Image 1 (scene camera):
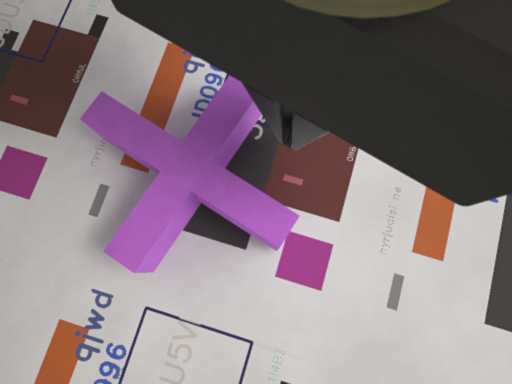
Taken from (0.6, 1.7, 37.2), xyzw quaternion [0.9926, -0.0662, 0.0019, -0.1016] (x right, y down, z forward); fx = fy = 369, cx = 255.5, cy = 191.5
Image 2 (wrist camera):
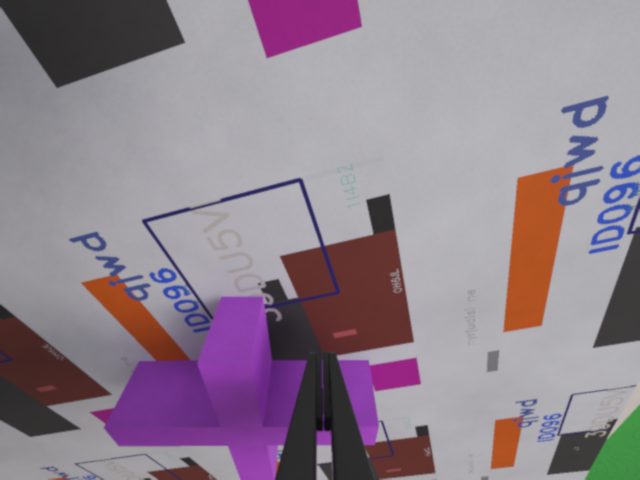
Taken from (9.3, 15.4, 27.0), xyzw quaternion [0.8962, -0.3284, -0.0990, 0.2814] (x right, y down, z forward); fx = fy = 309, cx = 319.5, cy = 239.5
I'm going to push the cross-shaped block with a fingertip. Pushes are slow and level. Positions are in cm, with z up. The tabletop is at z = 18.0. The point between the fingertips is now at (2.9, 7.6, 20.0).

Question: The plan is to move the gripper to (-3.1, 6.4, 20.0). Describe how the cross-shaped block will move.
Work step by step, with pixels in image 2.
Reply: The push goes from (322, 358) to (238, 421).
In image 2, it goes mostly left.
The center of mass is at (251, 400). Projected to the push's height, it's at (248, 412).
The push's line passes through the center of mass.
Pushing left, through the center of mass, slides it with almost no turn.
Answer: It slides along with almost no turn.

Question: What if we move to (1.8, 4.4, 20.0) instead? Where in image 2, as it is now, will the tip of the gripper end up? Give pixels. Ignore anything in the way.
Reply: (350, 401)

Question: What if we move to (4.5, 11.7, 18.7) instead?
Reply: (277, 244)

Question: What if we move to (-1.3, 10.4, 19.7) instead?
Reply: (192, 360)

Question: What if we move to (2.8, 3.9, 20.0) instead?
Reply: (375, 398)

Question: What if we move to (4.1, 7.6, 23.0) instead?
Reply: (358, 434)
